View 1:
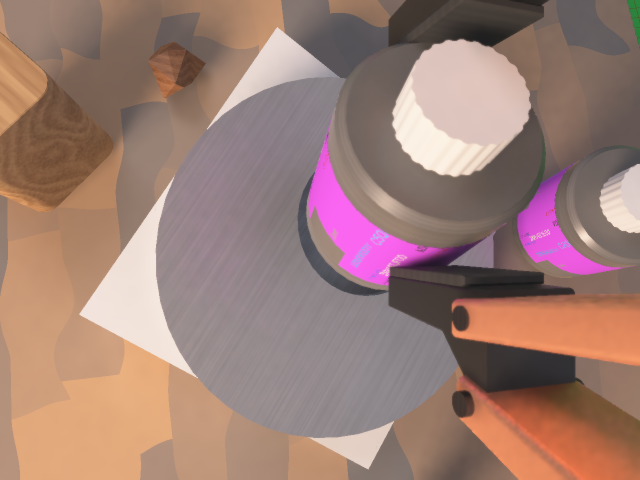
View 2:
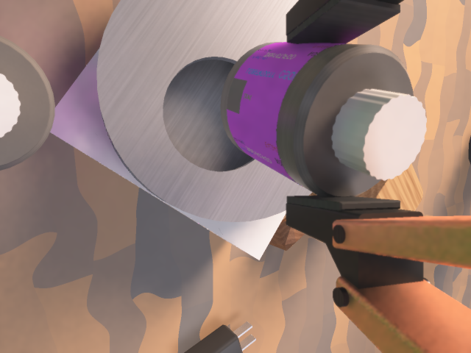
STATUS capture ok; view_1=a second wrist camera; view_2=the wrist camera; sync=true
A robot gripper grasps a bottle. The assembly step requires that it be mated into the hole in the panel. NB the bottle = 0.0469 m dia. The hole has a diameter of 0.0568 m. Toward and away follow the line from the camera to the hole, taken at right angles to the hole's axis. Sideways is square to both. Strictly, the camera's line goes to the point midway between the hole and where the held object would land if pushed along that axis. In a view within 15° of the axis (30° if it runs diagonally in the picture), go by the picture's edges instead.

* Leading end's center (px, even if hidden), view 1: (380, 217)
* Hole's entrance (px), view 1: (369, 221)
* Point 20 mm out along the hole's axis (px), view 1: (393, 219)
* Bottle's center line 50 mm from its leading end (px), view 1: (443, 130)
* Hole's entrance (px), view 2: (220, 114)
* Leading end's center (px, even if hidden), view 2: (269, 102)
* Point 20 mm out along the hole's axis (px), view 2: (233, 106)
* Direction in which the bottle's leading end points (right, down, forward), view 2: [-0.45, -0.33, 0.83]
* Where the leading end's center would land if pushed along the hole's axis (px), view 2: (242, 115)
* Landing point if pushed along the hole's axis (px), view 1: (341, 221)
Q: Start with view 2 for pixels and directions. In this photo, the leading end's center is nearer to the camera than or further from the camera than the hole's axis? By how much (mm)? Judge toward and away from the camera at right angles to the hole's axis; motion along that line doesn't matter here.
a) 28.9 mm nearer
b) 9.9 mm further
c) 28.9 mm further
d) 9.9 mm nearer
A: b
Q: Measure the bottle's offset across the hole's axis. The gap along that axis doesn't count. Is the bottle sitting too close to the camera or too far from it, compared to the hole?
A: Too far
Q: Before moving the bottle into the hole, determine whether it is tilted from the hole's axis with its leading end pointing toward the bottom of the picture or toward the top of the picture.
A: Up
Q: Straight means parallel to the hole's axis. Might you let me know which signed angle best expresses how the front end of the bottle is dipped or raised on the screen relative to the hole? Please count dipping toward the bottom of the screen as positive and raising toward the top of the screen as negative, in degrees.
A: -21°
